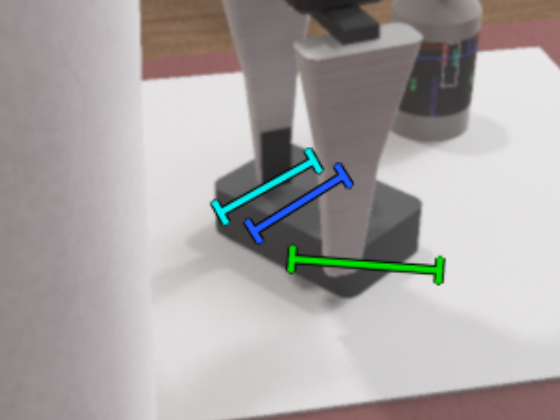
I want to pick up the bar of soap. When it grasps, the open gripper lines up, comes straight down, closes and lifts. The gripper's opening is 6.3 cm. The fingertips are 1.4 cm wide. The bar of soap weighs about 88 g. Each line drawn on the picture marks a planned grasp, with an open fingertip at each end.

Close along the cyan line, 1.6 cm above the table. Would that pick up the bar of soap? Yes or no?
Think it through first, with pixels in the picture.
Open fingertips: (220, 212) and (313, 160)
Way in: clear.
The fingers overlap it by 0.8 cm from their tips.
Width at the pads: 5.3 cm
Once gripped, the pads press on it head-on.
Weight: about 88 g
Center of mass: (316, 215), 2.9 cm horizontally from the middle of where it's gripped
The pads can hold that.
Answer: Yes
